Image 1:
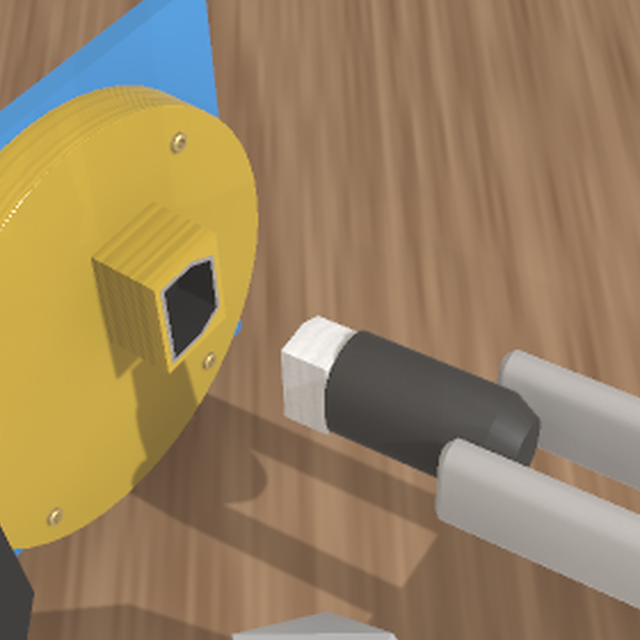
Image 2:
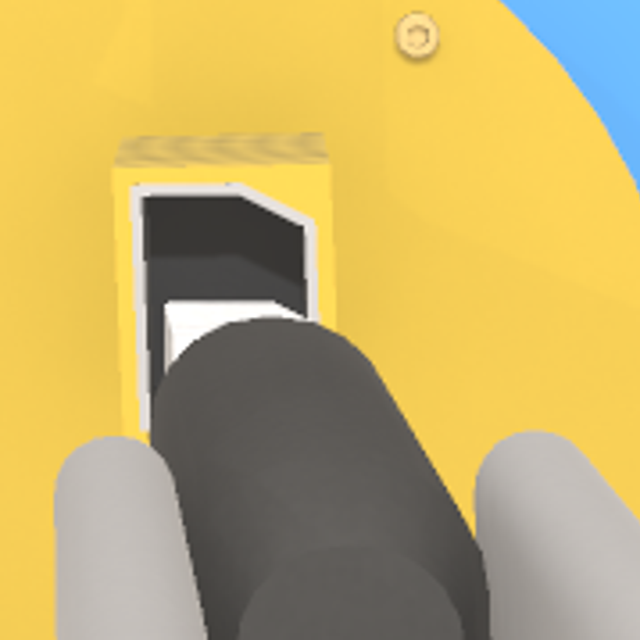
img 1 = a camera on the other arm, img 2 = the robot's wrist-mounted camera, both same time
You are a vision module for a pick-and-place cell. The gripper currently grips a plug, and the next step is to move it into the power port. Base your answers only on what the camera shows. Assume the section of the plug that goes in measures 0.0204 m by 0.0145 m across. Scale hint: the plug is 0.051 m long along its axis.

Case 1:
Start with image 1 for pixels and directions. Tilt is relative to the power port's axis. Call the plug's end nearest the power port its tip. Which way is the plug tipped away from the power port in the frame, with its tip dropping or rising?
dropping

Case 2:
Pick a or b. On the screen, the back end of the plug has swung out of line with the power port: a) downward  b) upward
b

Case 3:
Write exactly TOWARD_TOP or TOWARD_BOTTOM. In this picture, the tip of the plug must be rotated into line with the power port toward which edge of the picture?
TOWARD_TOP

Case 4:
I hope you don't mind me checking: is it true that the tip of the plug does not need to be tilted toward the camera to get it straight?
Yes

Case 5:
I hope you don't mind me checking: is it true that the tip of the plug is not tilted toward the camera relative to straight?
No

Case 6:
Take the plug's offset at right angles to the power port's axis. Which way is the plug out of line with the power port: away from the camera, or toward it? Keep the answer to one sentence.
It is out of line away from the camera.
